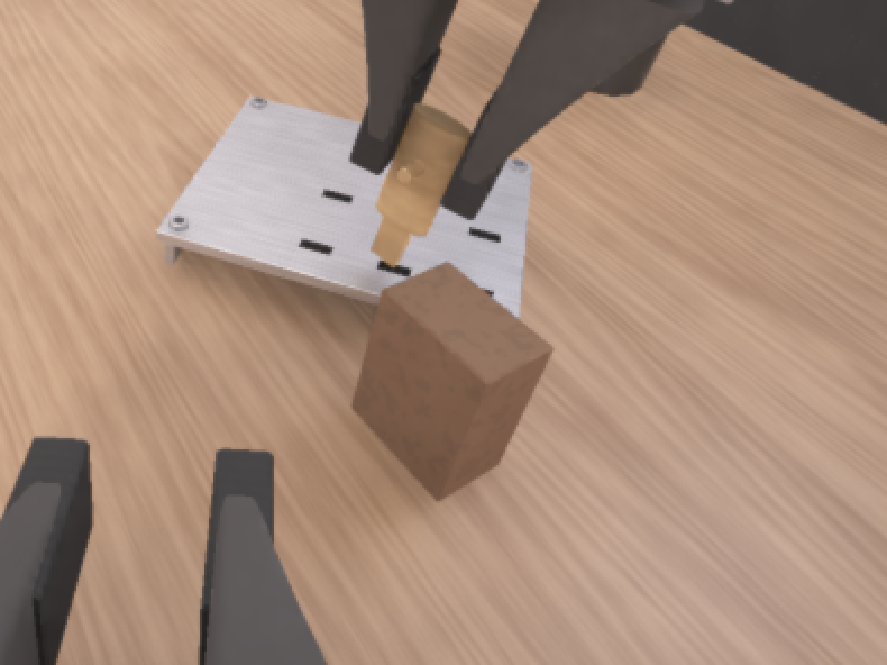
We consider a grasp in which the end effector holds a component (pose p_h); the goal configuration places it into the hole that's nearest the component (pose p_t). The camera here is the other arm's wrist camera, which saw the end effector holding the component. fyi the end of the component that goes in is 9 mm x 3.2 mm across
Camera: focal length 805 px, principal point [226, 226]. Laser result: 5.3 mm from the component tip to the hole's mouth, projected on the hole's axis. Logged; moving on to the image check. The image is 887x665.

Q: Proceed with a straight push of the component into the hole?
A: No. Swing the component's tail end 7° left, pivoting on its tip. Roll it 23° counterclockwise, as seen from its tail end. Shift the component 4 mm right and 2 mm away from the camera. Then slide it straight in.

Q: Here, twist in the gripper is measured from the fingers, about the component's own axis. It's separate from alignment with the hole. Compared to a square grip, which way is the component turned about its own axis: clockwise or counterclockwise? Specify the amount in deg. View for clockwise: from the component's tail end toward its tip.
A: Hard to tell from this view: probably between 17° clockwise and 11° counterclockwise. I'd look again from closer, or from another side.

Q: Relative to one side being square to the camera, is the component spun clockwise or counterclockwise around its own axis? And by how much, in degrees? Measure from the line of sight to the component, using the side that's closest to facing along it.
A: Unclear from this view: probably between 35° clockwise and 6° clockwise. A closer look or another angle would help.
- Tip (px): [384, 256]
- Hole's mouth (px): [394, 268]
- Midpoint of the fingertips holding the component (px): [421, 173]
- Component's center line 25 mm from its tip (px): [411, 193]
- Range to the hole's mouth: 25.1 cm
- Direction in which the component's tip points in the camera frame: [-0.17, 0.73, 0.67]
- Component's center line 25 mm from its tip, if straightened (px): [402, 189]
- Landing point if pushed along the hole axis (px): [381, 270]
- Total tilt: 7°
